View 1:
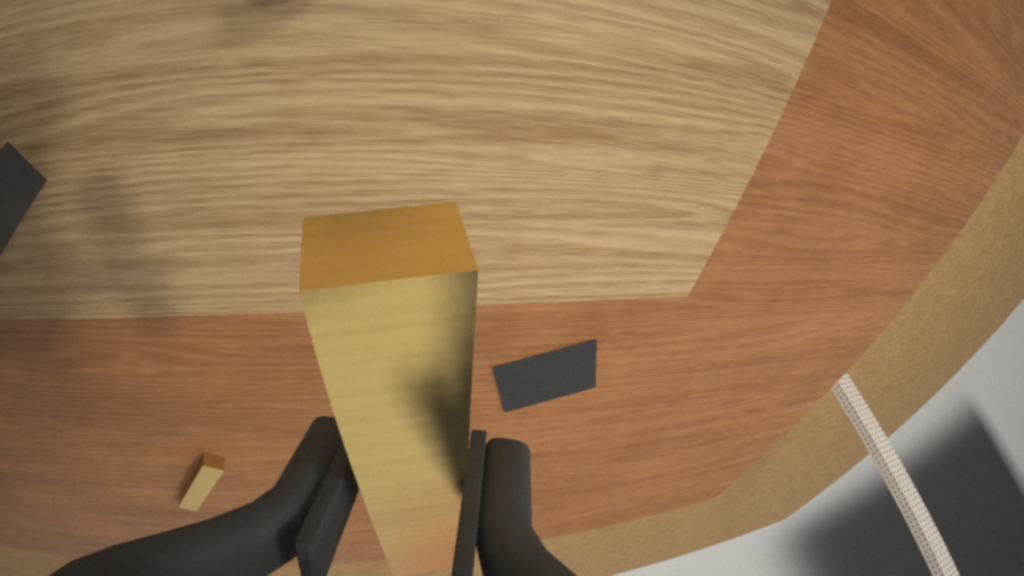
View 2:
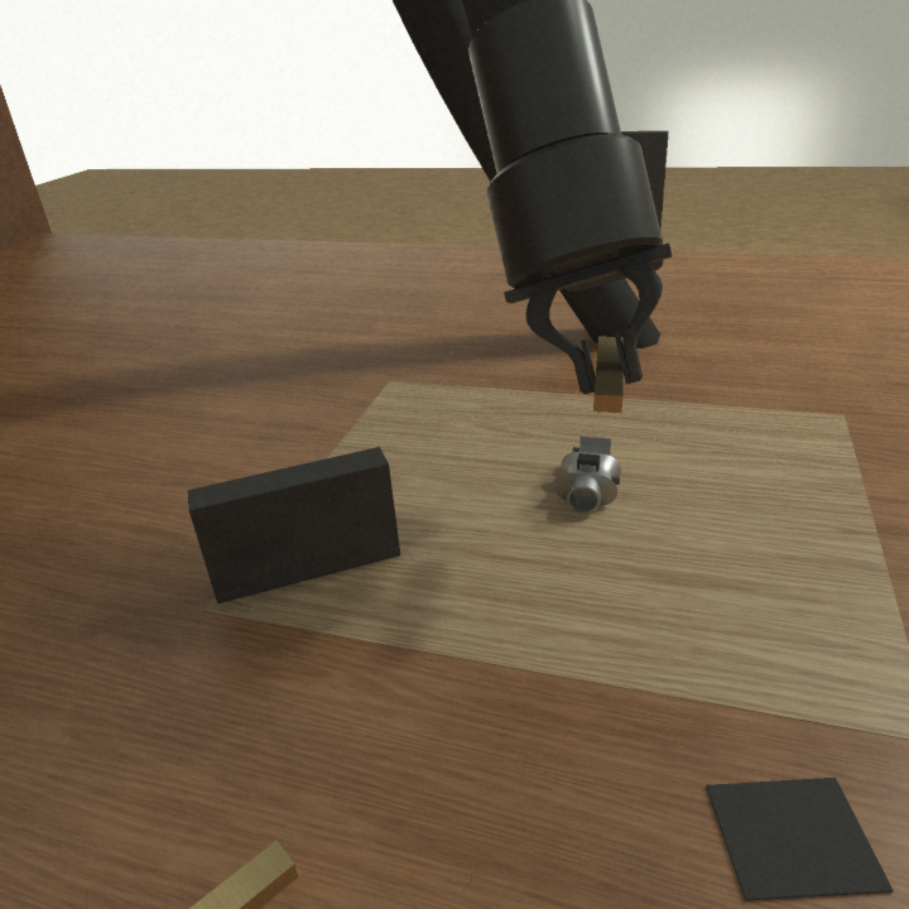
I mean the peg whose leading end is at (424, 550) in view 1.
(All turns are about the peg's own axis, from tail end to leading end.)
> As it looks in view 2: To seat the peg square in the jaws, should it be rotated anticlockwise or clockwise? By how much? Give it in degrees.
18 degrees anticlockwise
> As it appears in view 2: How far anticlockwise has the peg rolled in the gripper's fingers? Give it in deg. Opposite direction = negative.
-18
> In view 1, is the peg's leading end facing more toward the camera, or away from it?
away
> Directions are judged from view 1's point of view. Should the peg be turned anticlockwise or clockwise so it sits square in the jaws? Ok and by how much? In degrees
18 degrees clockwise
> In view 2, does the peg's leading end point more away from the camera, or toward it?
toward
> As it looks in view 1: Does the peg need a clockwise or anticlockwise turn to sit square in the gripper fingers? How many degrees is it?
18 degrees clockwise
